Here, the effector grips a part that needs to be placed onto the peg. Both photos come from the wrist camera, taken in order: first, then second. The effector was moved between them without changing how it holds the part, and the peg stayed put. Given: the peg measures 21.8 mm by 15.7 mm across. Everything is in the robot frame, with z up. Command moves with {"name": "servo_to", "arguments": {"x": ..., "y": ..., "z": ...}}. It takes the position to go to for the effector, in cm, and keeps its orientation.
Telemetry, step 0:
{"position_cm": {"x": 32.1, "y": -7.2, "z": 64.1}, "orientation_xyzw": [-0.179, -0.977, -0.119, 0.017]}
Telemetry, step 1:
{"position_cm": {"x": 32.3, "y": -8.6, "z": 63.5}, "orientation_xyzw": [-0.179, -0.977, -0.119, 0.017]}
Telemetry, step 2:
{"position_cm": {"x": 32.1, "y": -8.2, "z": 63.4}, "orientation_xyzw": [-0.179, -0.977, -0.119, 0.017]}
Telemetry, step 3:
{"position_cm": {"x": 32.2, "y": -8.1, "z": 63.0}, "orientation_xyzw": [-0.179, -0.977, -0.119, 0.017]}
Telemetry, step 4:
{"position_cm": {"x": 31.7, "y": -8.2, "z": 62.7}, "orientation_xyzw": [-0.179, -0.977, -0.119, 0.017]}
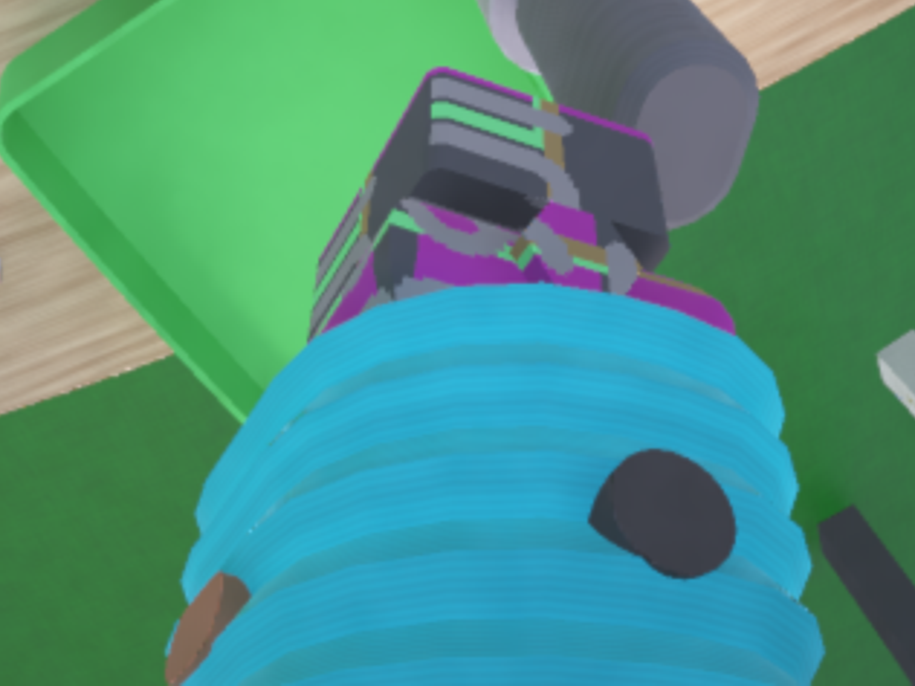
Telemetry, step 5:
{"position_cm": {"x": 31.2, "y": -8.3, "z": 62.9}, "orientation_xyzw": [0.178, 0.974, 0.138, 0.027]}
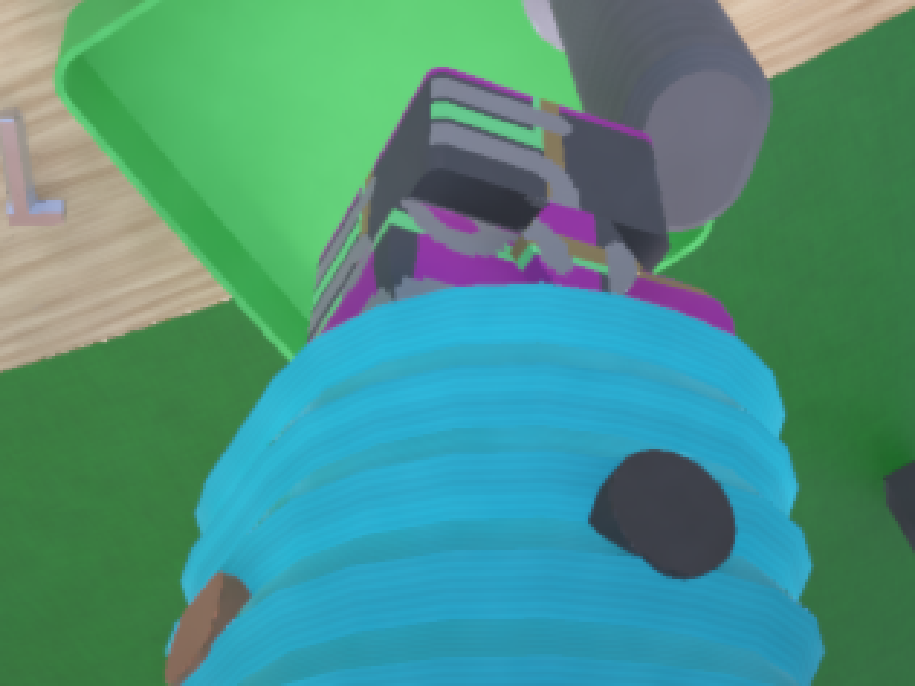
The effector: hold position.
{"name": "servo_to", "arguments": {"x": 31.2, "y": -8.3, "z": 62.9}}
